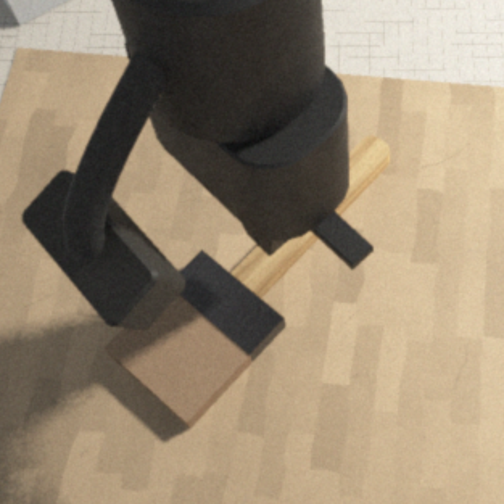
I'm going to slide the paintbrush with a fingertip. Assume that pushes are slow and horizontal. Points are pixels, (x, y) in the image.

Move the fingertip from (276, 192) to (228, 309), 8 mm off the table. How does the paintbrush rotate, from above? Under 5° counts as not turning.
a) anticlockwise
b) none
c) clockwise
b
